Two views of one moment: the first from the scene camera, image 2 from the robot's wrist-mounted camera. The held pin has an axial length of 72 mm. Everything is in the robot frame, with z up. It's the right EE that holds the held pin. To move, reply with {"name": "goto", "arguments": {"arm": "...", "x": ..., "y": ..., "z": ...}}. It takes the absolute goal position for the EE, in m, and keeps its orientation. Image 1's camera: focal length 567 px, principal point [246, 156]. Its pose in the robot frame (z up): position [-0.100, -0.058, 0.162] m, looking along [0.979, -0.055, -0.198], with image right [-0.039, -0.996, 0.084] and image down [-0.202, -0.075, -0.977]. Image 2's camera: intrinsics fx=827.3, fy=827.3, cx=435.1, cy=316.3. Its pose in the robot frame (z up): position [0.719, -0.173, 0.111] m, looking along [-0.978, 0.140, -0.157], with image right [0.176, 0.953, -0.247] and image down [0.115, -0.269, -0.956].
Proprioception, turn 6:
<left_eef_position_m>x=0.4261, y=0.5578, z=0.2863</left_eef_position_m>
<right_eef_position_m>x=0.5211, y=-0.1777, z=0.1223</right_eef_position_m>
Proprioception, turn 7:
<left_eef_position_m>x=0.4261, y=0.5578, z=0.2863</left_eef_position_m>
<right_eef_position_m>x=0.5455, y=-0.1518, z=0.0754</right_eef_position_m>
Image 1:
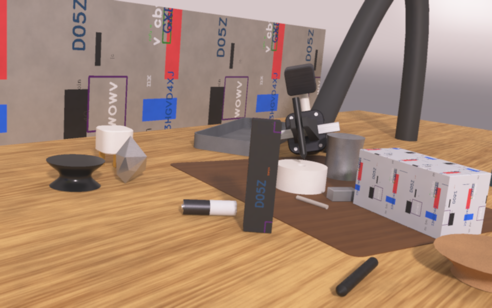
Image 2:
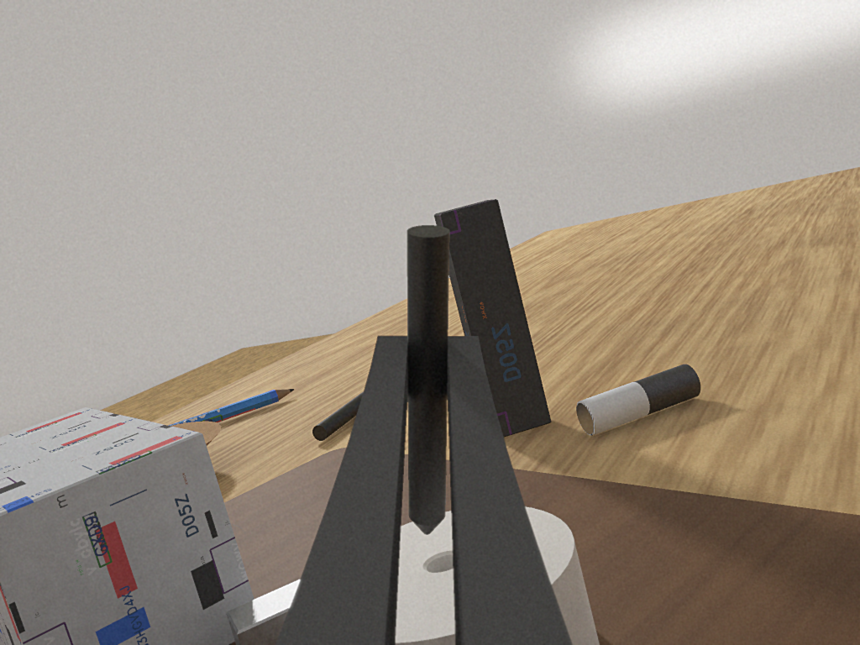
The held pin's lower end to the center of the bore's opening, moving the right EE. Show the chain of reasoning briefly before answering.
Now at x=0.5455, y=-0.1518, z=0.0754
Move by x=0.0002, y=0.0020, z=-0.0079
x: 0.5455 + 0.0002 = 0.5457
y: -0.1518 + 0.0020 = -0.1498
z: 0.0754 - 0.0079 = 0.0675
Answer: {"name": "goto", "arguments": {"arm": "right", "x": 0.5457, "y": -0.1498, "z": 0.0675}}
